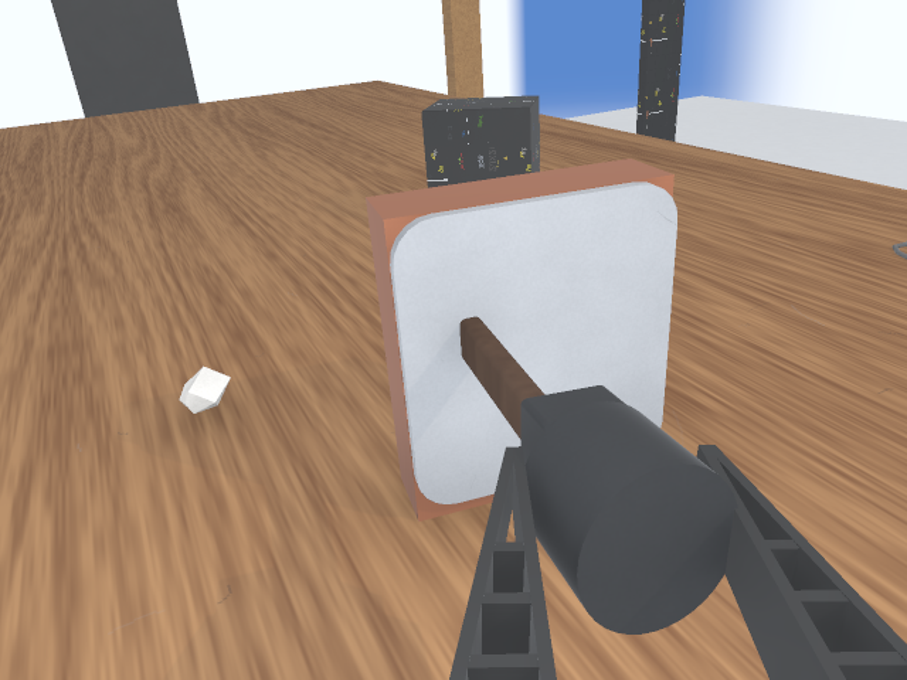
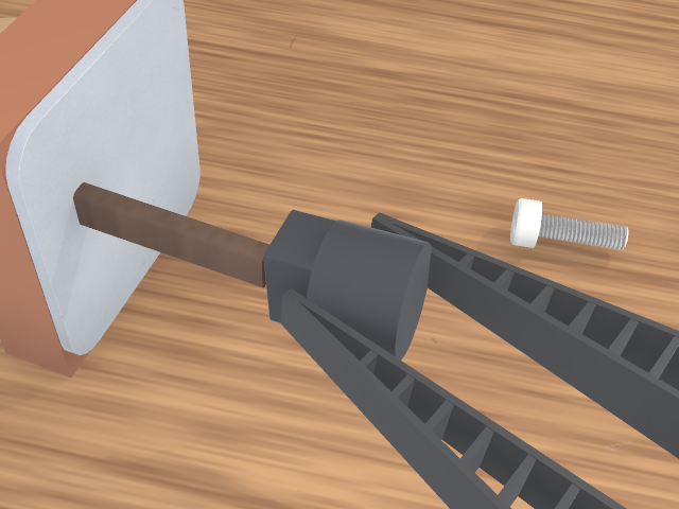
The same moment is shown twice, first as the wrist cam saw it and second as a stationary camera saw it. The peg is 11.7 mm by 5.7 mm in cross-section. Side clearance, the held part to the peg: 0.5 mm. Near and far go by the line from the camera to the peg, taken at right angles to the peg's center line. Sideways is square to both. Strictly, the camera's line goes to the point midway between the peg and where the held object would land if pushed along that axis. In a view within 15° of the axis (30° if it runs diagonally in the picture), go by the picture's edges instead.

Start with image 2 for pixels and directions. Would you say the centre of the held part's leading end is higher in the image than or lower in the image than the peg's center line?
higher
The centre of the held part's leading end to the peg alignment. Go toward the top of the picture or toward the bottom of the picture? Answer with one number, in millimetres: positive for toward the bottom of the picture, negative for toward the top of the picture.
+1.3
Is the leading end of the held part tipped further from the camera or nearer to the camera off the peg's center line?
further
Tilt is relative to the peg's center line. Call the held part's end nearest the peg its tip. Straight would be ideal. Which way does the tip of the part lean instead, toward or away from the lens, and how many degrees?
Away from the lens, 4°
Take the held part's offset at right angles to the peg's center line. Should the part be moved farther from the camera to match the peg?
Yes
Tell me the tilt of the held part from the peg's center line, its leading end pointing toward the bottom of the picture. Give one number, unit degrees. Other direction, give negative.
+3
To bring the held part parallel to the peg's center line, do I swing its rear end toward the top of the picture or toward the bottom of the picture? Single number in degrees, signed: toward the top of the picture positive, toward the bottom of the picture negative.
-3
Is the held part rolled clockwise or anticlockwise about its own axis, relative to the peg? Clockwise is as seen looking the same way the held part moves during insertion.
clockwise
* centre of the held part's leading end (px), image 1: (562, 446)
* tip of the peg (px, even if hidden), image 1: (554, 446)
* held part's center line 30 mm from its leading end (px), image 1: (652, 544)
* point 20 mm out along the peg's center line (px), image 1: (606, 512)
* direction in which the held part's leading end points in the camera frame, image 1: [-0.29, -0.33, 0.90]
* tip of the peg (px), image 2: (267, 266)
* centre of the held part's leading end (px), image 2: (280, 265)
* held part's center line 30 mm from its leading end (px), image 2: (404, 299)
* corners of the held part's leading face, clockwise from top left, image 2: (292, 207), (296, 274), (269, 322), (262, 255)
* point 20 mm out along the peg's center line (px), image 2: (347, 294)
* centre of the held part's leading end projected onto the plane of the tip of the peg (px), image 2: (267, 260)
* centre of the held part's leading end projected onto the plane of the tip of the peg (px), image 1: (554, 436)
